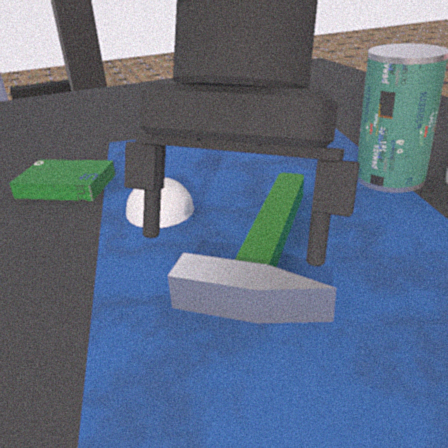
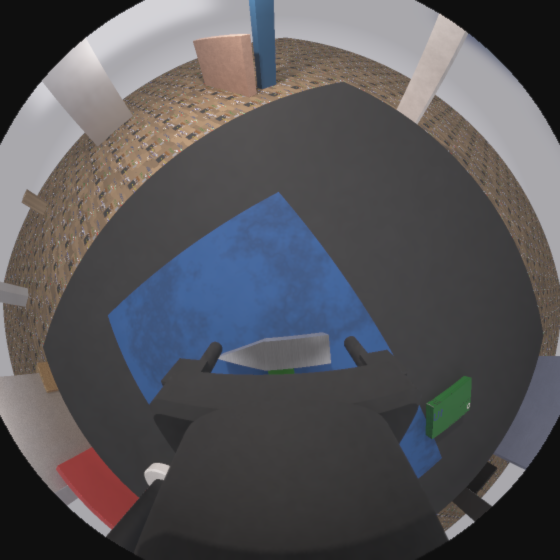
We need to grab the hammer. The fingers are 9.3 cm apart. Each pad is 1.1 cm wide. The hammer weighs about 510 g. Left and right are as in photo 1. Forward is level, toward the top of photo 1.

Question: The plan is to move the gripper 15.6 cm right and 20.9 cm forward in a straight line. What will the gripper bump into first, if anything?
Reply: The can
